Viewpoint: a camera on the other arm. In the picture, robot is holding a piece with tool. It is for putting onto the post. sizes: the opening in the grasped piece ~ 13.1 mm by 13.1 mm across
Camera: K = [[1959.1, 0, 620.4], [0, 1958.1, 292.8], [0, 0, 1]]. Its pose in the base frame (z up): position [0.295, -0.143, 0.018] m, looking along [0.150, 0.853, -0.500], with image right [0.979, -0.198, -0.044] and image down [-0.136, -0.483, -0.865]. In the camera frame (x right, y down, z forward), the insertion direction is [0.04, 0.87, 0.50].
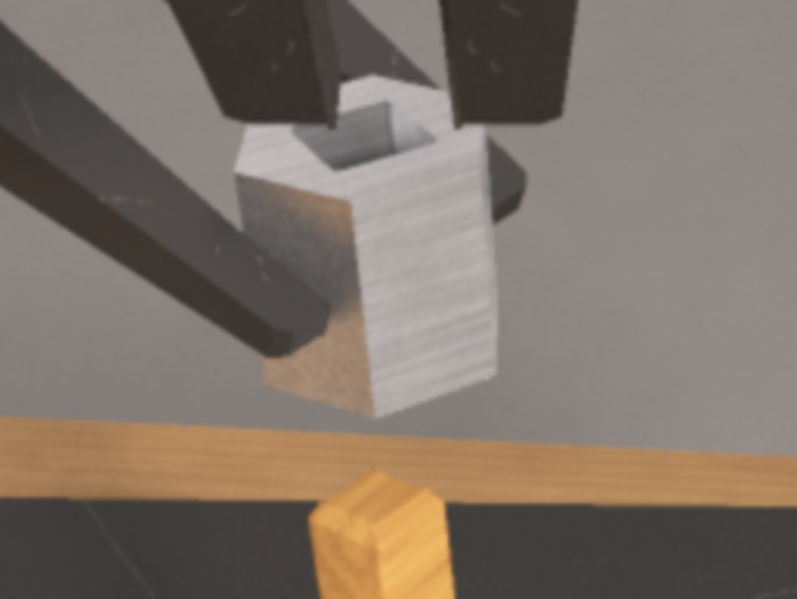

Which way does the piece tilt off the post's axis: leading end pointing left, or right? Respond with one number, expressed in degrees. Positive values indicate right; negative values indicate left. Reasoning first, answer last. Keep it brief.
Leading end at [385, 346]
20 mm back along its center line: [369, 202]
If it were straight, that would be at [367, 199]
The difference has a component of 2.3 px right
At about 8.69 px/mm, that's 2.3 / 8.69 = 0.3 mm
Its back end leans asin(0.3 / 20) = 1° that way, so its leading end points left
Answer: -1
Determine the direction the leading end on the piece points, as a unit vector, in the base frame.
[-0.01, 0.03, -1.00]
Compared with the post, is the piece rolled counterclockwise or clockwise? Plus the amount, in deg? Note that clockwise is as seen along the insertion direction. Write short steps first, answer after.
Across its leading end, its midline runs from [273, 384] to [491, 310]
Matched to the post, that would run from [300, 403] to [462, 293]
So it's rolled about 22° clockwise
Answer: Clockwise, 22°
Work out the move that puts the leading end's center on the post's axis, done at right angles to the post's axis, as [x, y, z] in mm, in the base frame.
[-3.6, 0.2, 0.0]
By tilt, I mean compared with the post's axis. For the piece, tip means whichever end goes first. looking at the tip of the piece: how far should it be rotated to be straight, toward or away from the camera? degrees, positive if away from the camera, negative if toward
-2°
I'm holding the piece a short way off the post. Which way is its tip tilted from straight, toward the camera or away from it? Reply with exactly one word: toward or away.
away
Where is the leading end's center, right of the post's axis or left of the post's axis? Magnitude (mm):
Right, 3.6 mm
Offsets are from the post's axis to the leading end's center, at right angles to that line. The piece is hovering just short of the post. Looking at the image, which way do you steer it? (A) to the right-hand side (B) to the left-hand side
B
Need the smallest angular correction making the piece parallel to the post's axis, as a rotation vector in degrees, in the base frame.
[-2, -1, 0]
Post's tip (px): [374, 496]
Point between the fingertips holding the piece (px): [413, 267]
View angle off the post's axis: 55°
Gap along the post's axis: 21.8 mm
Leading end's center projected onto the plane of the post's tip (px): [402, 492]
